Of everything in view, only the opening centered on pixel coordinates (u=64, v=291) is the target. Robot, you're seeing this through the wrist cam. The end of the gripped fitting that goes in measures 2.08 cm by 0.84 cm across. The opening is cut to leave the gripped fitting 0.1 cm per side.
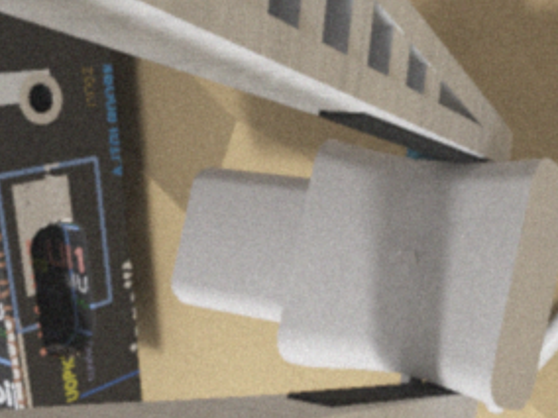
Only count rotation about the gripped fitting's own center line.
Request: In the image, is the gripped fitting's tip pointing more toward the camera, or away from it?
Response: away
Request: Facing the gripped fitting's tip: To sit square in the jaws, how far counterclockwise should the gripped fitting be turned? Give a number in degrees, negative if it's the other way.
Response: -7.8
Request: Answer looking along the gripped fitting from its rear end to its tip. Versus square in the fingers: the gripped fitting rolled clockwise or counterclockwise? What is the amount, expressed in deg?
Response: 7.8° clockwise
